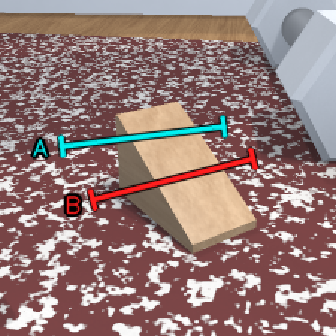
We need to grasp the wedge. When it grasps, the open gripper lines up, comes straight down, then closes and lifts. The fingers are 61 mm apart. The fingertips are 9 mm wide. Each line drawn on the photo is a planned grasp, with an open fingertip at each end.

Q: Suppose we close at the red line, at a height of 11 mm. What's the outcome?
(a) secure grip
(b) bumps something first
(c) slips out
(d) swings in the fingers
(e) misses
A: a
